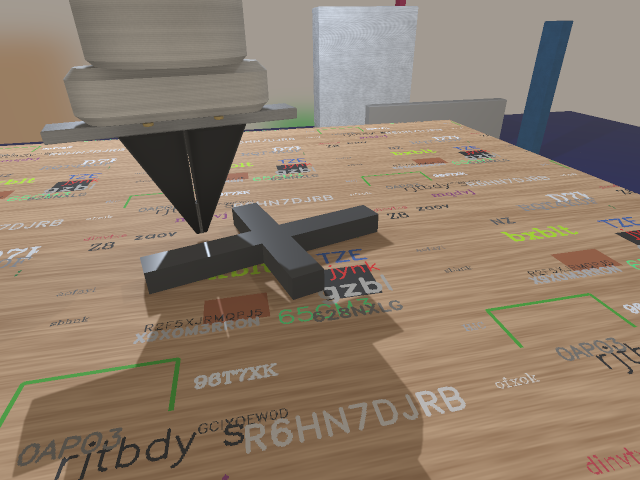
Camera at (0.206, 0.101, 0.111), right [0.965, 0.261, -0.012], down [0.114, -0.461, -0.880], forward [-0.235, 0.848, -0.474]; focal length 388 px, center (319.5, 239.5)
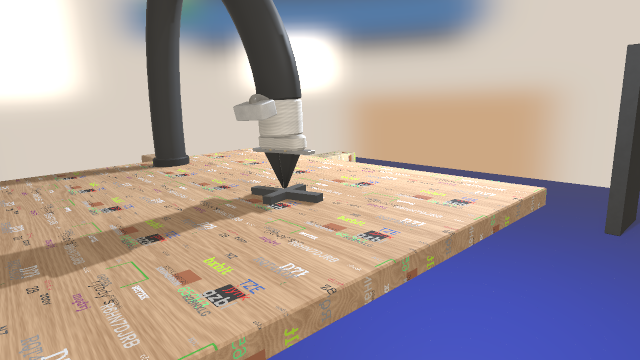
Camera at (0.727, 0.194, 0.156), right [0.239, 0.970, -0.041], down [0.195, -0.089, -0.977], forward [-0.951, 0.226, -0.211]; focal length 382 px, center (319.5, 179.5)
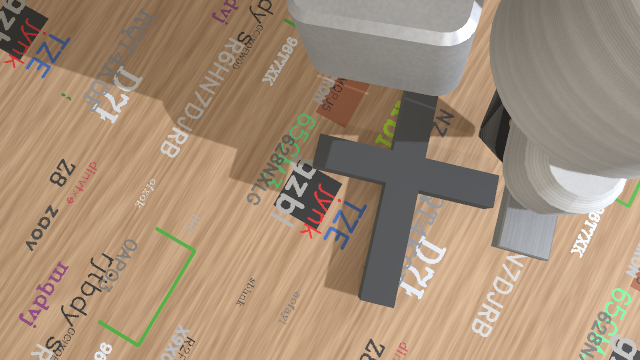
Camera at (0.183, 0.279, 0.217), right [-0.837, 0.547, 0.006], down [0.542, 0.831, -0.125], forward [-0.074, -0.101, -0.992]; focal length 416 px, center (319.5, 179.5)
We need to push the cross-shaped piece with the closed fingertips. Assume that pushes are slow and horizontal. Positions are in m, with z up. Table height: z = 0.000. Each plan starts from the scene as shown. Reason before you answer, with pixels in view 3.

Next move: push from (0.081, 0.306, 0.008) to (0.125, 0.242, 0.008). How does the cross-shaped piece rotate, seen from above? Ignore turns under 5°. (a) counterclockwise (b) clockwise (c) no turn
Center of mass: (403, 171)
Path: (512, 167) to (372, 110)
Looking along the push, its line passes 0.023 m right of the center of mass.
Pushing on the right turns it counterclockwise.
Answer: a

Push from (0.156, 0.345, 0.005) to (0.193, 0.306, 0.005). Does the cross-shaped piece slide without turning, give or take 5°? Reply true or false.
Center of mass: (403, 171)
Path: (435, 315) to (330, 289)
Looking along the push, its line passes 0.066 m left of the center of mass.
Pushing on the left turns it clockwise.
Answer: false

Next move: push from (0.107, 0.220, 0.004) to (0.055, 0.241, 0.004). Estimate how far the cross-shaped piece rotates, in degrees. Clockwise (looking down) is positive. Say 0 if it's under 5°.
Center of mass: (403, 171)
Path: (374, 61) to (477, 43)
Looking along the push, its line passes 0.062 m left of the center of mass.
Pushing on the left turns it clockwise.
Answer: 18

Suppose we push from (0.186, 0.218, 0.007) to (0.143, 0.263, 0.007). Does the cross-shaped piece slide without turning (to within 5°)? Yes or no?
Center of mass: (403, 171)
Path: (247, 137) to (365, 162)
The line of the push goes through the center of mass.
That leaves almost no lever to turn it.
Answer: Yes

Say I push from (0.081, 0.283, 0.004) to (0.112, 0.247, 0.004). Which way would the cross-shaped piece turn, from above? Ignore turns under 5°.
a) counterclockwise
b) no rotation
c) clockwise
Center of mass: (403, 171)
Path: (484, 132) to (396, 108)
Looking along the push, its line passes 0.032 m right of the center of mass.
Pushing on the right turns it counterclockwise.
Answer: a

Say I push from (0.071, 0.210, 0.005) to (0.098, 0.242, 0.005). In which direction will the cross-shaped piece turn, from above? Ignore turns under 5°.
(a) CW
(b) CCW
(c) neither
Center of mass: (403, 171)
Path: (419, 11) to (412, 85)
Looking along the push, its line passes 0.001 m left of the center of mass.
That leaves almost no lever to turn it.
Answer: c

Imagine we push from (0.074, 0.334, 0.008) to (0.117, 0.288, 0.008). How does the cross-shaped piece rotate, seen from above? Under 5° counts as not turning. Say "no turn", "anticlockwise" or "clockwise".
Center of mass: (403, 171)
Path: (556, 205) to (435, 177)
Looking along the push, its line passes 0.001 m right of the center of mass.
That leaves almost no lever to turn it.
Answer: no turn
